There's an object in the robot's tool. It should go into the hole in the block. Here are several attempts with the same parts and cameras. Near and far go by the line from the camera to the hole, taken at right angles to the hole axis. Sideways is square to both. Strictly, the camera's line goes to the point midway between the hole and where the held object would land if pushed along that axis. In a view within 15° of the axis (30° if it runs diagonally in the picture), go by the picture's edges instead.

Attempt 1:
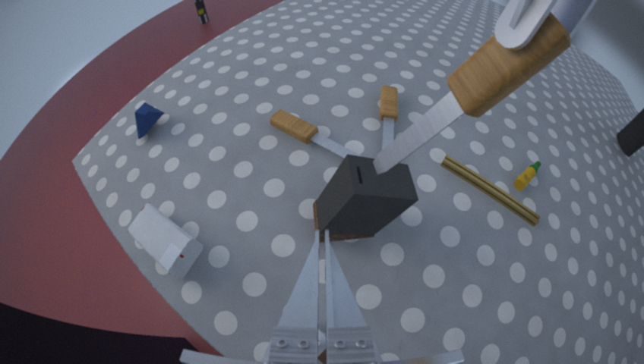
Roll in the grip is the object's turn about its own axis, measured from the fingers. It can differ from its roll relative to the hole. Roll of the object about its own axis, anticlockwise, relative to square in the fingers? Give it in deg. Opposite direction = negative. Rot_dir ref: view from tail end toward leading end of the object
15
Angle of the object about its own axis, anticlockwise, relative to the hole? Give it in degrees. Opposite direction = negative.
15
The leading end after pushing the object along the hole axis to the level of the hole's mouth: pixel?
(368, 176)
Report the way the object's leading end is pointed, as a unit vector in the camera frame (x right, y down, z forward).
[-0.41, 0.40, 0.82]

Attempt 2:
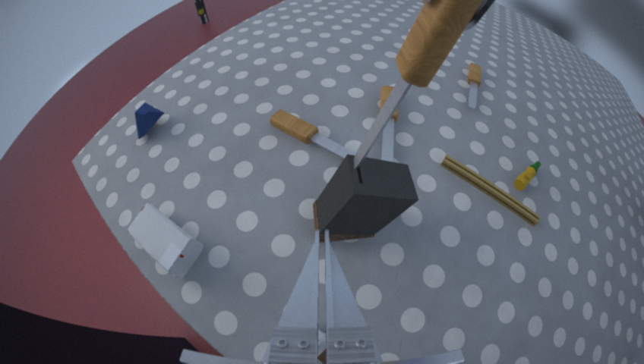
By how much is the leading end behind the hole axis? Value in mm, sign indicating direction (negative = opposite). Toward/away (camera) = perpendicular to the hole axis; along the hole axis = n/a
2
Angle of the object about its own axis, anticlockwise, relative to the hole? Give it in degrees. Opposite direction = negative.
-8
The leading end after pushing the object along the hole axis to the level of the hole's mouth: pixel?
(352, 166)
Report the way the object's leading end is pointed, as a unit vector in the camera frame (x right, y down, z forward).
[-0.27, 0.54, 0.80]
